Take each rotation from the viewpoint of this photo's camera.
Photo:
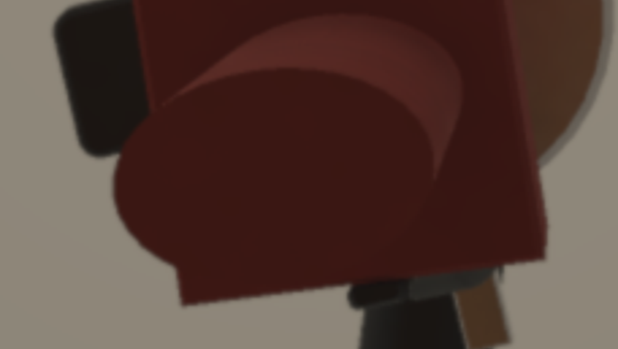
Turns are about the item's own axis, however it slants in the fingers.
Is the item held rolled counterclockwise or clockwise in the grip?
Clockwise
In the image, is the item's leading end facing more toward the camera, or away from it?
Toward
